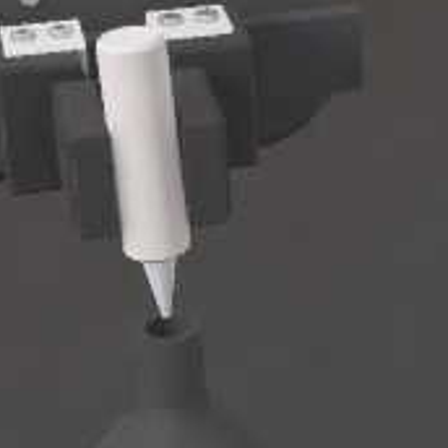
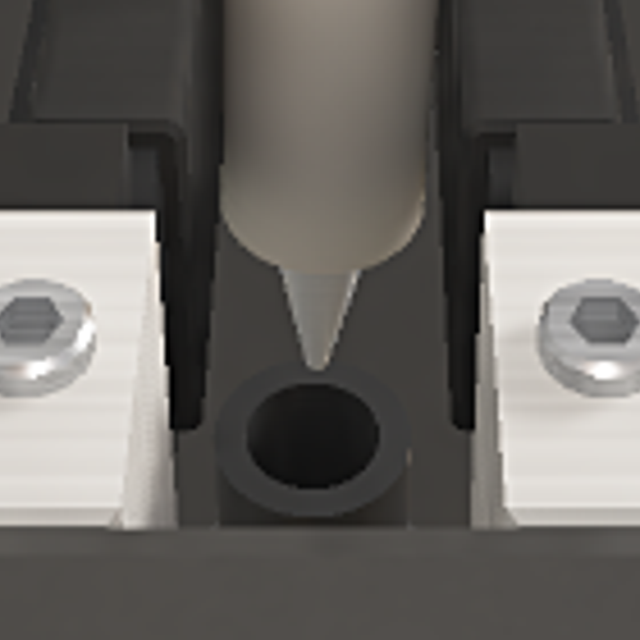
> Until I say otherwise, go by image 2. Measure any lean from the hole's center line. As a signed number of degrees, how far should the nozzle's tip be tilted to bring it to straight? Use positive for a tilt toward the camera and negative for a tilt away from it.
+1.8°
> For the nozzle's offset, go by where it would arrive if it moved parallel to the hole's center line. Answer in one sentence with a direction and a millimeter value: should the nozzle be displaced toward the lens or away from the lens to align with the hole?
It should be displaced 3.1 mm toward the lens.
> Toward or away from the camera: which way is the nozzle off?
Away from the camera
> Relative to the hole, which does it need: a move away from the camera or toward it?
toward
